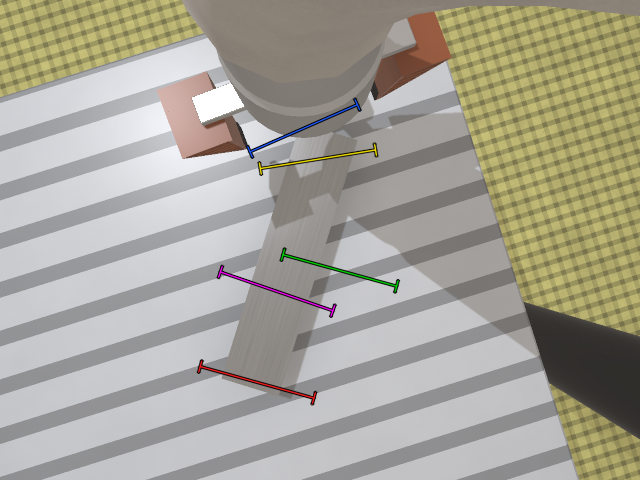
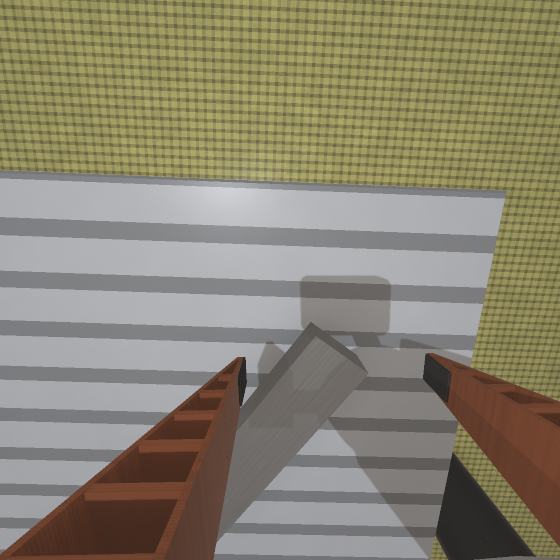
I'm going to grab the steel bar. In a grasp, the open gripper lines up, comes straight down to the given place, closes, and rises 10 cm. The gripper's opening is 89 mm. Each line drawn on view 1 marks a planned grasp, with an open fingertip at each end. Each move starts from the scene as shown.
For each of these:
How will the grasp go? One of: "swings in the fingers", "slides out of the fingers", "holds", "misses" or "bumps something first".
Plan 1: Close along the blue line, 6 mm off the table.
slides out of the fingers
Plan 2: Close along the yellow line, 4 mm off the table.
swings in the fingers
